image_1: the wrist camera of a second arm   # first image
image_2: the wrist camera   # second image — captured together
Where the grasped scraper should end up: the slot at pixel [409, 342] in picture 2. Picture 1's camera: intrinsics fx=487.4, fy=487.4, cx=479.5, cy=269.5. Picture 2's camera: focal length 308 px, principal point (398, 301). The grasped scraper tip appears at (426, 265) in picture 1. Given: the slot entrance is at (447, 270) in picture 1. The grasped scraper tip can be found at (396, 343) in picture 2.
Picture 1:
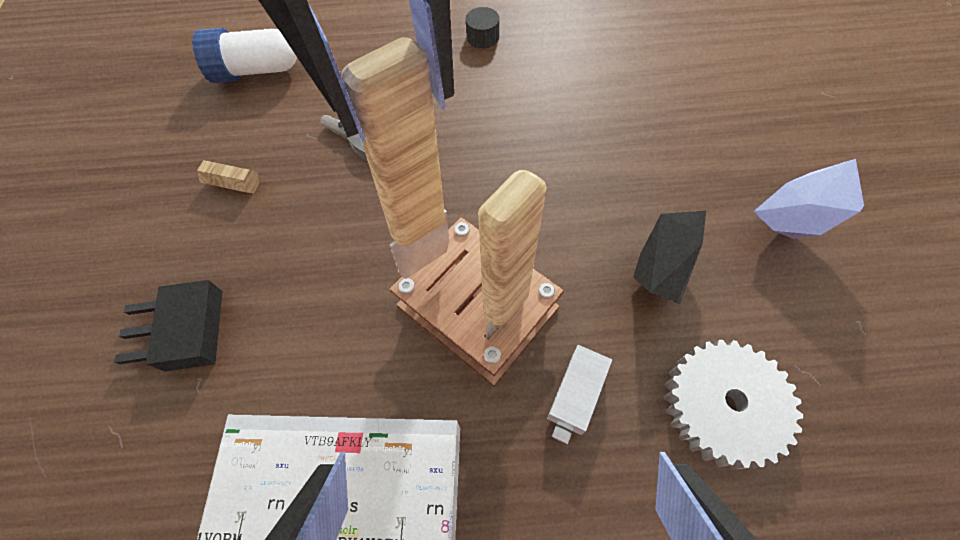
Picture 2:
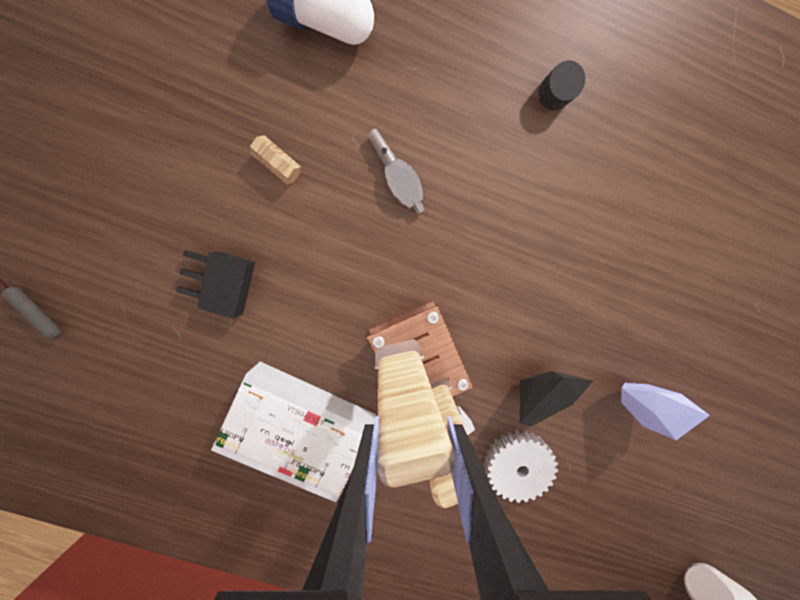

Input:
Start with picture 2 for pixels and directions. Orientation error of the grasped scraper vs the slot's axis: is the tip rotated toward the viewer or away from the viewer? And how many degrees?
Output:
0.5° toward
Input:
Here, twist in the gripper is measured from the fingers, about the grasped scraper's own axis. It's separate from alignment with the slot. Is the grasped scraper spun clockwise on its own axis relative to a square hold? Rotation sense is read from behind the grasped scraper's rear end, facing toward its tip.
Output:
No
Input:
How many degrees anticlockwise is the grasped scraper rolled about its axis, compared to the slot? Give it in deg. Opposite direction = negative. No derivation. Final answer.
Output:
-12.2
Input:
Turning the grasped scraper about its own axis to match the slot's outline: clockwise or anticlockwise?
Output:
Anticlockwise
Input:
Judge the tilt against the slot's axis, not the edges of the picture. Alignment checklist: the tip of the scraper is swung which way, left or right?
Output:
left
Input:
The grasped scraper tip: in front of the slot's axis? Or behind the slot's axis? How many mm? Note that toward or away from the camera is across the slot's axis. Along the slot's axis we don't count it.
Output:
3 mm in front
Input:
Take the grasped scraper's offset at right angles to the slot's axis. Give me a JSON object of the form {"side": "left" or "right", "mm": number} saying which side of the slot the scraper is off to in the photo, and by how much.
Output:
{"side": "left", "mm": 8}
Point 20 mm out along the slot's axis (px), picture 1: (443, 249)
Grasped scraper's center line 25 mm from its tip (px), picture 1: (419, 235)
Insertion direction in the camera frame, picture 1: [0.02, 0.44, 0.90]
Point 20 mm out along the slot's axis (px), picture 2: (411, 353)
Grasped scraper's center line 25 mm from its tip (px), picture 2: (399, 358)
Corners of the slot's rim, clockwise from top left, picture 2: (390, 349), (427, 332), (429, 335), (391, 352)
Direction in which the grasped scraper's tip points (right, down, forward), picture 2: [-0.06, -0.18, 0.98]
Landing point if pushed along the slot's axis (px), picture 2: (396, 339)
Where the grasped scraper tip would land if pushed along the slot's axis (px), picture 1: (428, 274)
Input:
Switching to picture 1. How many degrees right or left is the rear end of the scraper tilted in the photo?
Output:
1.8° right.
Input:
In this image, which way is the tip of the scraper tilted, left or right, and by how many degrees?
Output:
Left, 1.8 degrees
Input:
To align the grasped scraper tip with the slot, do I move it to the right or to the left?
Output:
Right
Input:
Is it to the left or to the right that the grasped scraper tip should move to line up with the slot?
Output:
Right
